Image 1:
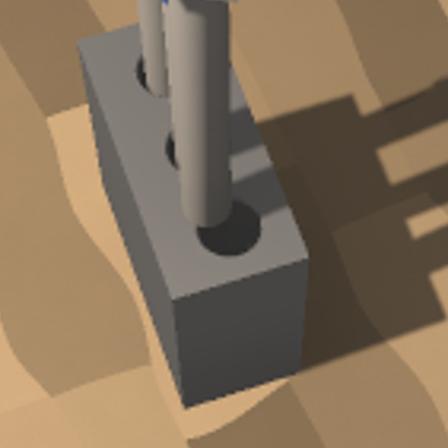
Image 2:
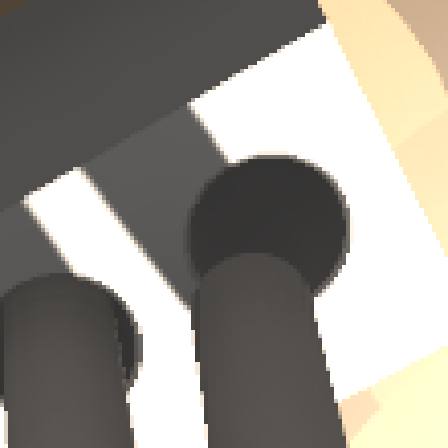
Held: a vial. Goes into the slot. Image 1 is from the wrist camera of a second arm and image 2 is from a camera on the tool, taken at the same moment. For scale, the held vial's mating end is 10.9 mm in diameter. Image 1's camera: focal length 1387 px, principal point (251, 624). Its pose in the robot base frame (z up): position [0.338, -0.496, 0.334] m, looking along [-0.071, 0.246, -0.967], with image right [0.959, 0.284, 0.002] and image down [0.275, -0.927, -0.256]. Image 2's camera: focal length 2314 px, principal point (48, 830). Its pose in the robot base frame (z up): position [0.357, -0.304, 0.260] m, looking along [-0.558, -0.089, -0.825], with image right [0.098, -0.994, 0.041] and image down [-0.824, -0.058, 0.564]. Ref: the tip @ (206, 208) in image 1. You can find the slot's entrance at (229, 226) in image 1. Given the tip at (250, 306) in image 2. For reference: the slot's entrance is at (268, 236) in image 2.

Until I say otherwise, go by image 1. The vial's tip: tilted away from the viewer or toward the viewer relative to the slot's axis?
toward
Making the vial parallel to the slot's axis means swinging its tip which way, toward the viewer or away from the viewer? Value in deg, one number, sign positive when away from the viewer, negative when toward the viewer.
2
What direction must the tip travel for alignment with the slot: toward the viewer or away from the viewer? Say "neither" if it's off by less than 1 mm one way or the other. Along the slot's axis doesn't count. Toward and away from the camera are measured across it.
toward
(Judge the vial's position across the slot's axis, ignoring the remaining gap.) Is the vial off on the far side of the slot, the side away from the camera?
Yes
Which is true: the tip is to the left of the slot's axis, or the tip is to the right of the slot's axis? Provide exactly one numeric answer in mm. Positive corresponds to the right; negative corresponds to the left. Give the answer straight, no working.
-5
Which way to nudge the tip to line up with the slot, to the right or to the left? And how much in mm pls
5 mm right
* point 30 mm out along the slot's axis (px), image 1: (227, 147)
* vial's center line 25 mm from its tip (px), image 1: (203, 136)
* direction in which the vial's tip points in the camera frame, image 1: [-0.01, 0.30, 0.96]
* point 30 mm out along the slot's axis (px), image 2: (313, 369)
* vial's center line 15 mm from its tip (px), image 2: (263, 374)
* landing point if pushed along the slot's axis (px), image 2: (246, 293)
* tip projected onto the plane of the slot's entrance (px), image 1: (207, 216)
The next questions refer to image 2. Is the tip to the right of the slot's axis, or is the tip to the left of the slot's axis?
left
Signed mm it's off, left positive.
3 mm
